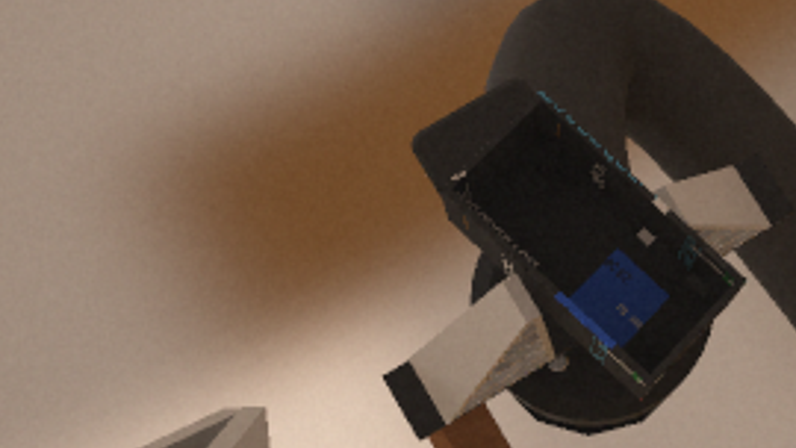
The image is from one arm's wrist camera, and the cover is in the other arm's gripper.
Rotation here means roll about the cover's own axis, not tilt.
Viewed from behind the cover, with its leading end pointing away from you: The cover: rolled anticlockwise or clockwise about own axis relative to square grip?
Clockwise

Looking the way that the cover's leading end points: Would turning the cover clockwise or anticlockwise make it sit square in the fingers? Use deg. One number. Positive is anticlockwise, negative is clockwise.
+16
